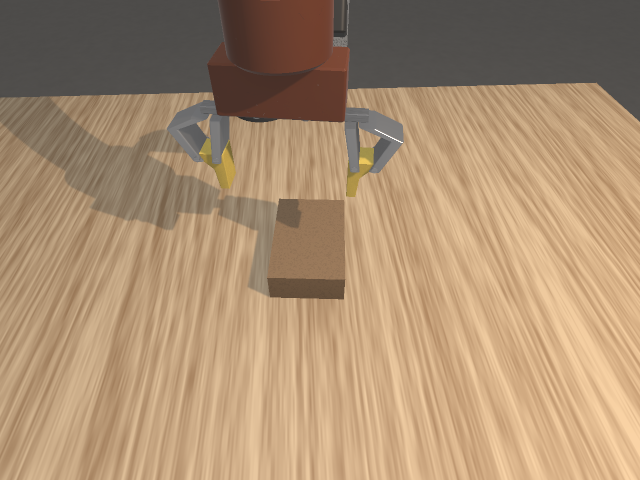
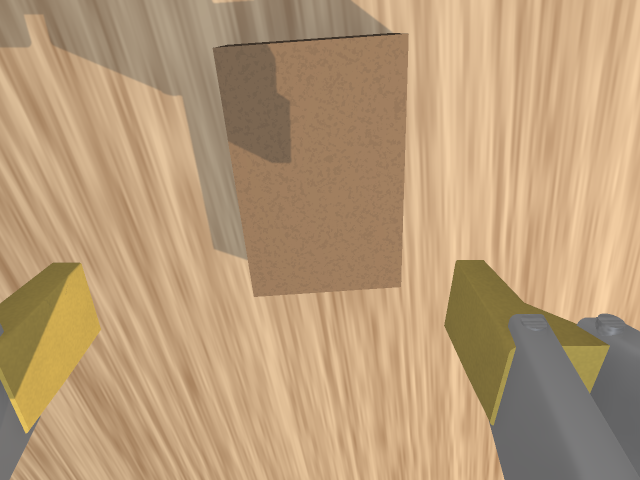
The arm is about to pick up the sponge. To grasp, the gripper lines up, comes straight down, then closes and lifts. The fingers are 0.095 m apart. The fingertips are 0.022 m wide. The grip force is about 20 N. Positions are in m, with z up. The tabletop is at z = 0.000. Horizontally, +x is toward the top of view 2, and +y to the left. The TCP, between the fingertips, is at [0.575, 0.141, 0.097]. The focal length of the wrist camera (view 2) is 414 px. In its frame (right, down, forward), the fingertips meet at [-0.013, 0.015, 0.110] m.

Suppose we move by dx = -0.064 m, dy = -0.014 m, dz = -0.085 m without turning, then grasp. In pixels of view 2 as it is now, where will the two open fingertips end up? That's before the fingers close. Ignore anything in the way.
[226, 304] and [409, 302]

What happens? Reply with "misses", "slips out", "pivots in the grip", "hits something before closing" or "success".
misses
